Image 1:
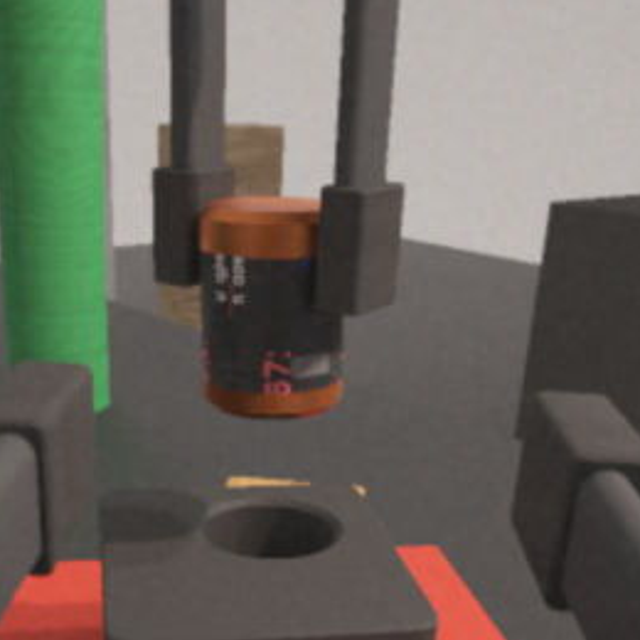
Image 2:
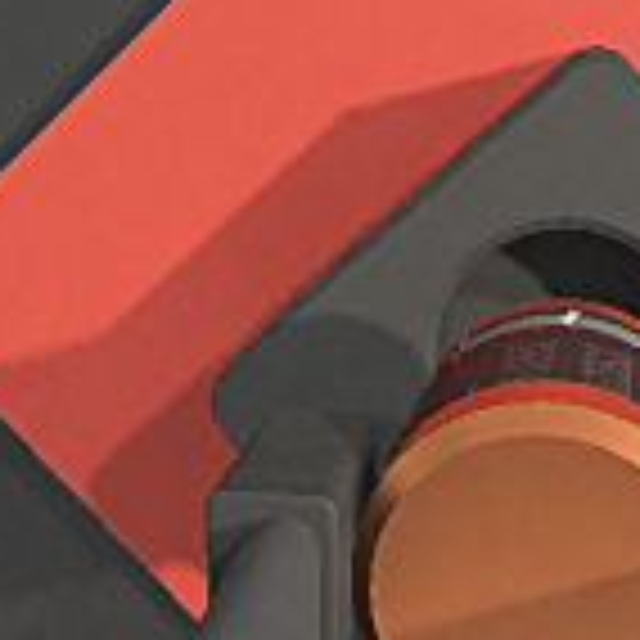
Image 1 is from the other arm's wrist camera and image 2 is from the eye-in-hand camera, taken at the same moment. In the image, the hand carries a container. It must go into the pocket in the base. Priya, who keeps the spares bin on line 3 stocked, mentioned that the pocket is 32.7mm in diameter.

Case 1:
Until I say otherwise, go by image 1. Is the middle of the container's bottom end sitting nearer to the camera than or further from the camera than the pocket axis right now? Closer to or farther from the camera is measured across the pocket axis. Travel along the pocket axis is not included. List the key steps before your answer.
Image 1: leading end at [272, 401], pocket at [269, 526]
Image 2: leading end at [561, 443], pocket at [562, 363]
Let g be the gap along the axis, d the offset away from image 1's camera, and s the offset to the right in image 1
s ≈ -0.4 mm
In image 1 it looks 28.4 mm out along the axis: 0.91 g + 0.42 d = 28.4
In image 2 it looks 8.3 mm out along the axis: 0.23 g - 0.85 d - 0.48 s = 8.3
Solving: g = 31.7 mm, d = -1.0 mm
Answer: nearer
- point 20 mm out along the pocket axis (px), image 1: [272, 448]
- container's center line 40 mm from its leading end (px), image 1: [273, 218]
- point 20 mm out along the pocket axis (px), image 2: [561, 404]
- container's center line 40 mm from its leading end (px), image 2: [541, 586]
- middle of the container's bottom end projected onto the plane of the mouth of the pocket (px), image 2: [563, 372]
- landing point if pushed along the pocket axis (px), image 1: [267, 527]
